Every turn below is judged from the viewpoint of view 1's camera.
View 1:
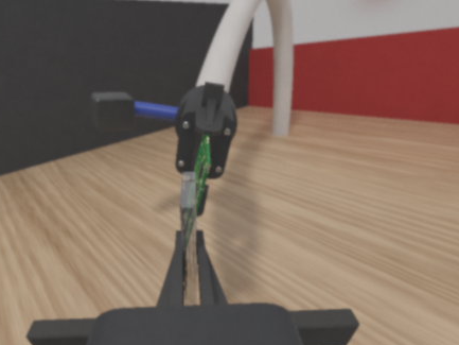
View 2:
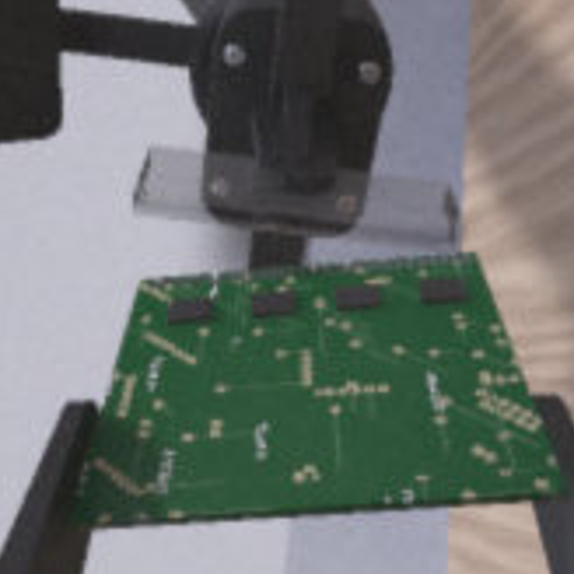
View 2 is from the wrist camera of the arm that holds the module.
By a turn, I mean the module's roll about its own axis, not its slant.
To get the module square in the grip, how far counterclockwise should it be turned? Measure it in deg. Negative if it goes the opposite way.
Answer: 4
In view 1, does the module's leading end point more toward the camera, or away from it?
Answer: toward
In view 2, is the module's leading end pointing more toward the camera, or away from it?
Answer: away
